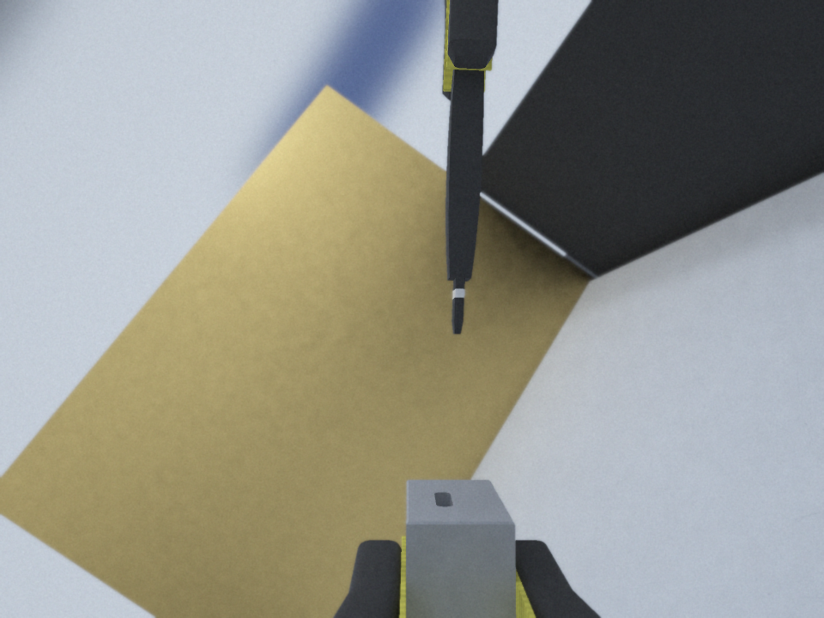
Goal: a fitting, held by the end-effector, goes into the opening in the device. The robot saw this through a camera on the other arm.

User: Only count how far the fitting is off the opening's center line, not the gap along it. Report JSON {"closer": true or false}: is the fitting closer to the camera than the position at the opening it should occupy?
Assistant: {"closer": false}

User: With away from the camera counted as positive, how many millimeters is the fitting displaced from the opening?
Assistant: 20.3 mm

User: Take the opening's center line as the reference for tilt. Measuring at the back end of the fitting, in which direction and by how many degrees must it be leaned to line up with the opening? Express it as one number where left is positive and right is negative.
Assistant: +3°

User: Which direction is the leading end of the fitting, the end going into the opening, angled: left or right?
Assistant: left

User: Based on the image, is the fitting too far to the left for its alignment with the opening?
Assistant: No
